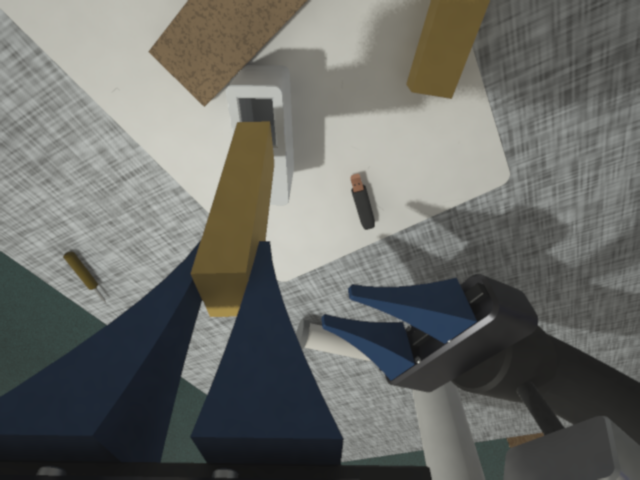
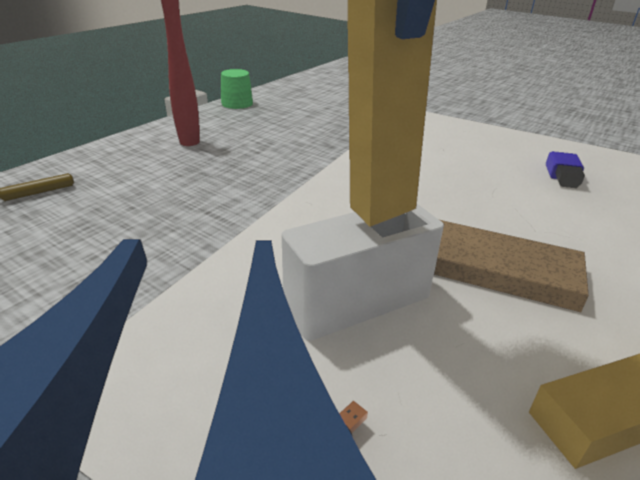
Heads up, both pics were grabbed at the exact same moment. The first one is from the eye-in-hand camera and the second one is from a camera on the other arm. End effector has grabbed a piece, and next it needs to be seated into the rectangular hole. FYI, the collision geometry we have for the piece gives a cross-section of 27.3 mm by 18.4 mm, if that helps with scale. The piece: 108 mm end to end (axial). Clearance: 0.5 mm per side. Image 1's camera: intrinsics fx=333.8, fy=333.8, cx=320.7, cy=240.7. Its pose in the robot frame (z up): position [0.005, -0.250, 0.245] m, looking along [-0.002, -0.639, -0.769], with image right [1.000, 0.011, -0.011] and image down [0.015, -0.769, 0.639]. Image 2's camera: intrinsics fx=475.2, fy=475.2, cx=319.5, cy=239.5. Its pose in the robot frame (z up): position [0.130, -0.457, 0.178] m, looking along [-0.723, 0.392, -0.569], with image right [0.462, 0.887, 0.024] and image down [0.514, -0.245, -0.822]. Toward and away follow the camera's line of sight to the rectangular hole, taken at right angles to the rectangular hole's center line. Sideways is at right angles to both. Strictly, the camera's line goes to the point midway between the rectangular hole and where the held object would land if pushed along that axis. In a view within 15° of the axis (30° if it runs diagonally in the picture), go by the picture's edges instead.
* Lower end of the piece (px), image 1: [256, 143]
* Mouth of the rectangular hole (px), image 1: [257, 123]
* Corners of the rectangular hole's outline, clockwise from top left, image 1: [238, 98], [272, 99], [276, 146], [244, 145]
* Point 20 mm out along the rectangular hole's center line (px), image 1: [252, 136]
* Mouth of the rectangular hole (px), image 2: [395, 219]
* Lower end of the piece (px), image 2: [382, 208]
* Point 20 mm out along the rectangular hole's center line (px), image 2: [400, 185]
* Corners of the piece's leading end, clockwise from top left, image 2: [349, 207], [394, 191], [416, 208], [369, 226]
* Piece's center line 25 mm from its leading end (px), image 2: [384, 164]
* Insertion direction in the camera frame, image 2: [-0.02, 0.82, 0.57]
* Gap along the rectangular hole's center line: 9 mm
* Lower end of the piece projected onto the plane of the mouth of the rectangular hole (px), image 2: [381, 223]
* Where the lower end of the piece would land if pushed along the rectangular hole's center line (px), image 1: [259, 137]
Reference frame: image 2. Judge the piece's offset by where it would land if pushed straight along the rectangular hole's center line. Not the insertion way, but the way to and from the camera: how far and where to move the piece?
5 mm farther from the camera
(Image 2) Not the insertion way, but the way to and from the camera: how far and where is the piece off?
5 mm too close to the camera
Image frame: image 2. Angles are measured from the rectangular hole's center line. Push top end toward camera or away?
away
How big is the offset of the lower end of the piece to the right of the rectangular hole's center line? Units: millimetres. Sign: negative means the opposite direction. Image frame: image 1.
+4
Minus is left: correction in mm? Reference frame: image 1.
-4 mm
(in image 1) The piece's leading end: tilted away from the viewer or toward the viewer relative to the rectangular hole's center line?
Toward
